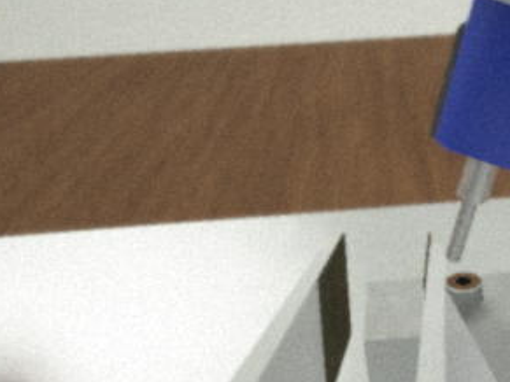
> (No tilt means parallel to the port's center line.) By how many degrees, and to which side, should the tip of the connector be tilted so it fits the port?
17.5° to the right
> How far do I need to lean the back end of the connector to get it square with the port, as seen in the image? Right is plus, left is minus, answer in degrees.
-17.5°
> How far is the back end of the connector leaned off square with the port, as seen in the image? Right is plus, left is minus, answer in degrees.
17.5°
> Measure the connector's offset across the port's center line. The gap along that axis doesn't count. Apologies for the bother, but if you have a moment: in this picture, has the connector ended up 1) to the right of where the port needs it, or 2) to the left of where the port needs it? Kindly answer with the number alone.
2
